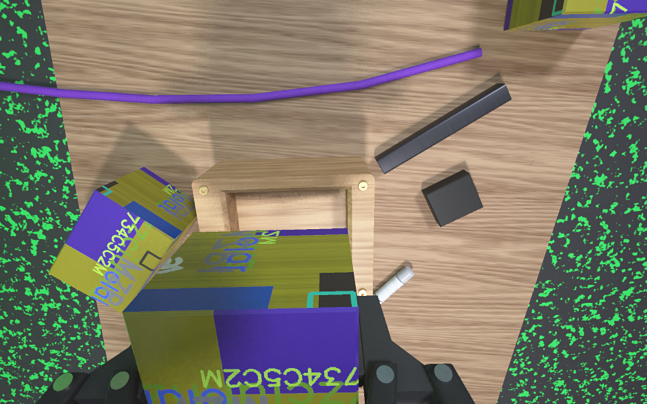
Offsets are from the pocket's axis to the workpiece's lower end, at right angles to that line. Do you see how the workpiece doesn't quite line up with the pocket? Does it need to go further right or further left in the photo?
It needs to go further right.
